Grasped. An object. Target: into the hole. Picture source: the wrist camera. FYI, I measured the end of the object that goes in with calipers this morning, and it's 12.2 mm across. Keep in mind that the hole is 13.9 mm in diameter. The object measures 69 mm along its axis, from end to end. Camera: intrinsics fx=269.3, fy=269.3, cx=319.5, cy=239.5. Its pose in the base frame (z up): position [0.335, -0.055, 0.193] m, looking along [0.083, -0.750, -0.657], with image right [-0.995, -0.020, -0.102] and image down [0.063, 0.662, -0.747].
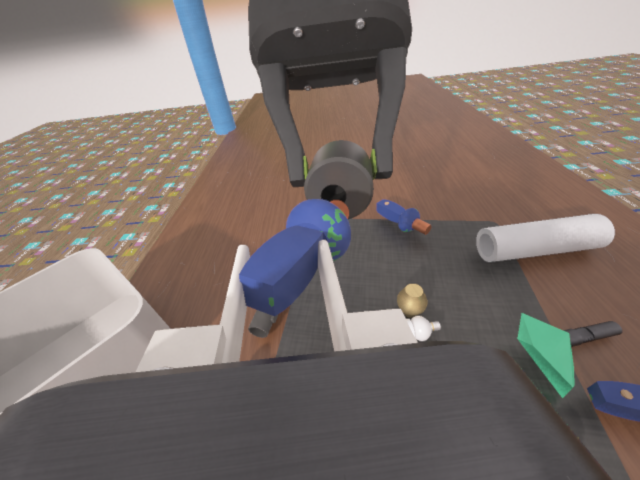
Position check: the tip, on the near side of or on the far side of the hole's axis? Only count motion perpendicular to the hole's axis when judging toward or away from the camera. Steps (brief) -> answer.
Tip at (337, 211), hole at (333, 196)
Gap along the axis ≈ 13.2 mm
Pushed straight in, it lands at (339, 199)
Its miss has a component of 1.9 px to the far side
Scale that way ≈ 1.67 px/mm
Offset = 1.9 / 1.67 = 1.1 mm
Answer: Far side
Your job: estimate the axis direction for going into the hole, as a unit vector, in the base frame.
[-0.08, -0.99, -0.09]
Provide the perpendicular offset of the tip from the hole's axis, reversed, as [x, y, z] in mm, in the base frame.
[2.9, -0.4, 1.7]
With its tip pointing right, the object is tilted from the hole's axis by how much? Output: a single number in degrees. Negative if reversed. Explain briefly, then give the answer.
Tip at (337, 211)
50 mm back along its center line: (289, 262)
If it were straight, that would be at (329, 285)
The difference has a component of 42.6 px left
At about 2.88 px/mm, that's 42.6 / 2.88 = 14.8 mm
Its rear end leans asin(14.8 / 50) = 17° that way, so its tip points right
Answer: 17
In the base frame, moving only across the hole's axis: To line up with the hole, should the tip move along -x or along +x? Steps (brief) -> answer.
Move right ≈ -3.2 mm, along [-0.98, 0.10, -0.18]
Move to the far side ≈ -1.1 mm, along [0.18, 0.07, -0.98]
x: -3.2 × -0.98 + -1.1 × 0.18 = 2.9 mm
Answer: +x
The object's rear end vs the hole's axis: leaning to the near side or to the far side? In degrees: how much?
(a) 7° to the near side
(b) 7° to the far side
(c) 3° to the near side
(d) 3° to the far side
a
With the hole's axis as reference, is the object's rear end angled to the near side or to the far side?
Near side
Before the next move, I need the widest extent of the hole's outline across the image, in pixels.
26 px
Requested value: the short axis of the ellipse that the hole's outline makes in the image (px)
23 px
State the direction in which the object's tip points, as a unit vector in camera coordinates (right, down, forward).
[0.39, -0.44, 0.81]
